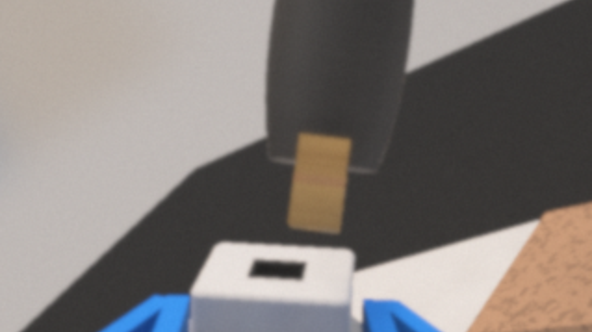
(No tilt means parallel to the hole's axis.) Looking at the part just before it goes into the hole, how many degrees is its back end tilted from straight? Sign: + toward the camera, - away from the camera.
-21°
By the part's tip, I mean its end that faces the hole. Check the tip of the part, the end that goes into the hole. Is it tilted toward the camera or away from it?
Toward the camera
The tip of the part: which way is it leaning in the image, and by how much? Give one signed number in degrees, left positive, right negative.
6°
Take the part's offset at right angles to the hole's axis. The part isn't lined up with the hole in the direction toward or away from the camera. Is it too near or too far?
Too near
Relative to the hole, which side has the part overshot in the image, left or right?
Right
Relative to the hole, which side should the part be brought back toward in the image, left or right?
Left
